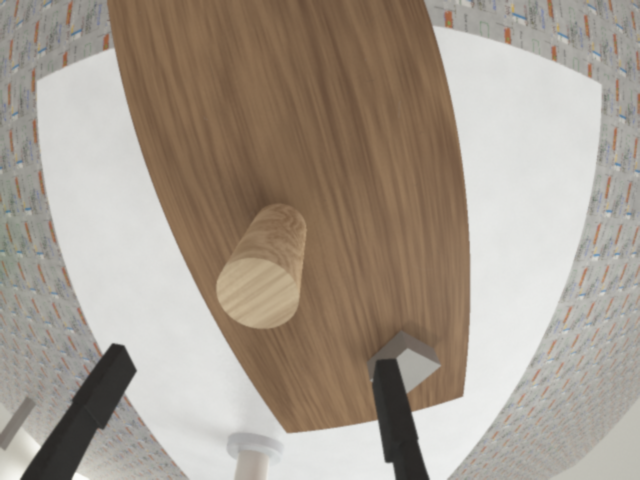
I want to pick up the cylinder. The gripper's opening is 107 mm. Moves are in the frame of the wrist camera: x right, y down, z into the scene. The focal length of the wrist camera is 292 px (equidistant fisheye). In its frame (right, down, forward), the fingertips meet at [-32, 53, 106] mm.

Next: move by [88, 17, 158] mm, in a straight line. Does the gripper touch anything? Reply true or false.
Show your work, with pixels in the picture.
Path of the gripper's tip: [239, 372] to [379, 315]
Height above the table: 145 mm to 5 mm
Nothing is in the way.
Answer: false

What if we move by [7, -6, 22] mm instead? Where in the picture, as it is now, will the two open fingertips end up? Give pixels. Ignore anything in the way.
[165, 333] and [381, 340]

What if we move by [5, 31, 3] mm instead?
[155, 414] and [379, 429]

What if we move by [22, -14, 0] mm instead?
[168, 335] and [429, 337]

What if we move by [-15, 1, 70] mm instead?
[171, 320] and [329, 327]

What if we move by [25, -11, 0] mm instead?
[174, 342] and [434, 343]

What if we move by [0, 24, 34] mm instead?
[171, 375] and [360, 385]

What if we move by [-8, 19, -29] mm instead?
[90, 417] and [359, 456]
